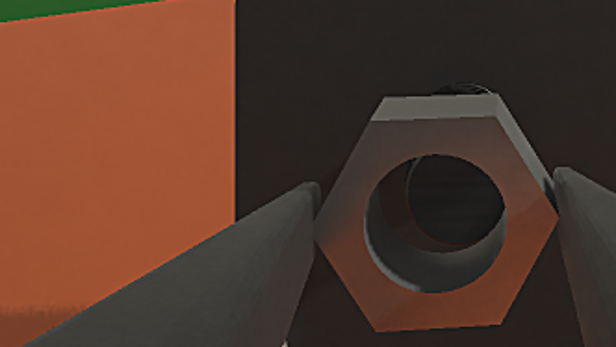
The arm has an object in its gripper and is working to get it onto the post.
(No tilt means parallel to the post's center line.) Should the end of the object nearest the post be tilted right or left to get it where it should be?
left
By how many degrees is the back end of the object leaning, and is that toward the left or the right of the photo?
3.0°, toward the left.
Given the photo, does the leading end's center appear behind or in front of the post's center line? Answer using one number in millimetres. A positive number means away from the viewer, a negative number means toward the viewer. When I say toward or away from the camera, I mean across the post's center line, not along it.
-1.1
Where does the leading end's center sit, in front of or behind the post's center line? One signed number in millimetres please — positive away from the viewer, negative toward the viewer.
-1.1
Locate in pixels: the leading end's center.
x=444, y=190
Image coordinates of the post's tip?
x=462, y=191
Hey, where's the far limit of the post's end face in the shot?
x=460, y=243
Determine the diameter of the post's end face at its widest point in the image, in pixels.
109 px
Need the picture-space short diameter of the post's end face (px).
102 px
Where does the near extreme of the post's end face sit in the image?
x=464, y=139
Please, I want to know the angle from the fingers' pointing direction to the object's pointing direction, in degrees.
3.0°
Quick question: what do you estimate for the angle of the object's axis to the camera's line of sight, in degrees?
17.1°
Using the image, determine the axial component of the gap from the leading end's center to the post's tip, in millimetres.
3.1 mm
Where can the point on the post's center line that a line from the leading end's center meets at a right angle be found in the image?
x=462, y=198
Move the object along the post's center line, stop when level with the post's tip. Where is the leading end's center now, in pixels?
x=444, y=183
